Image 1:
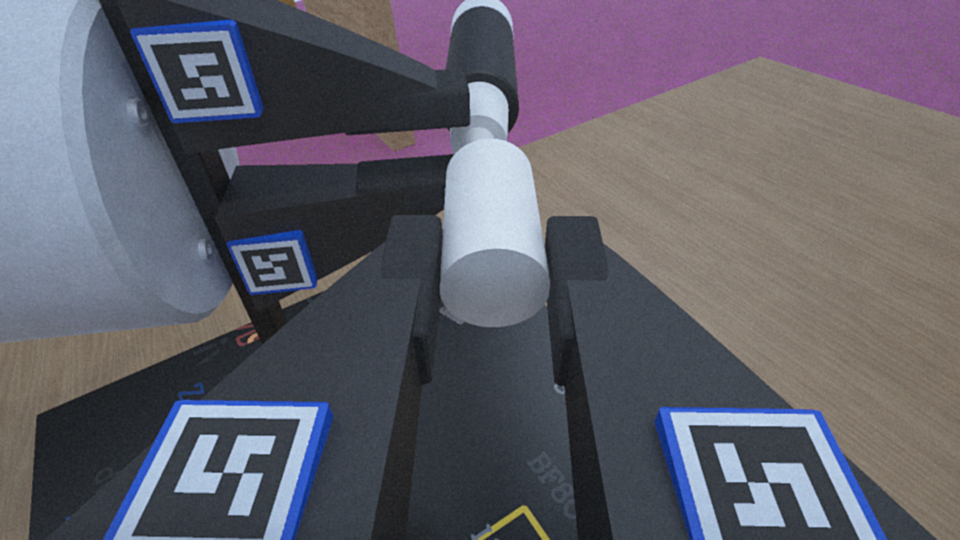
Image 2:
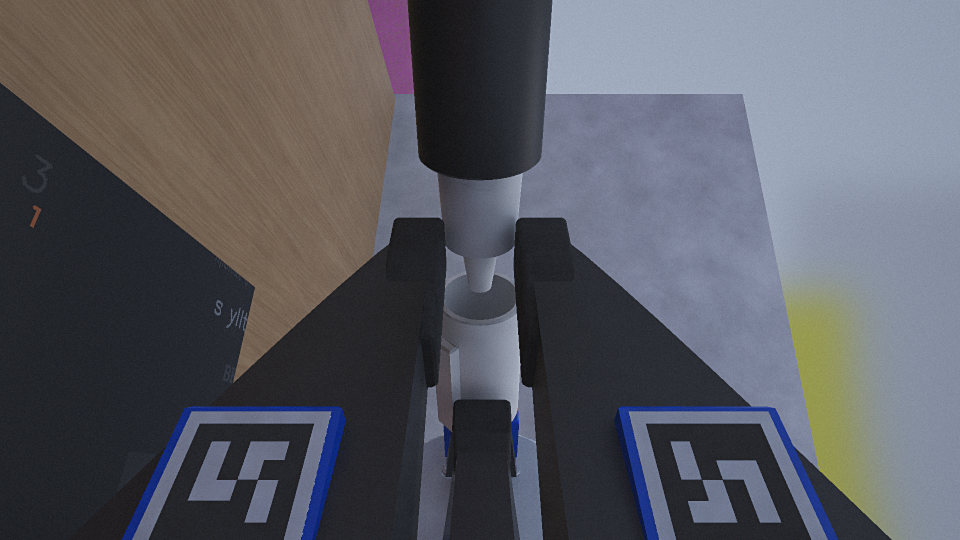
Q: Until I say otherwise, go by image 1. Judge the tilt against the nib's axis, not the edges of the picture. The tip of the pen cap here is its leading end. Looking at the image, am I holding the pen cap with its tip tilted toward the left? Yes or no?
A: Yes

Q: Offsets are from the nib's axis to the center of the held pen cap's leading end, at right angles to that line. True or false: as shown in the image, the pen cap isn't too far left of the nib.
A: True

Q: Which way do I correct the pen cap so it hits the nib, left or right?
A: left

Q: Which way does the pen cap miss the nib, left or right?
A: right
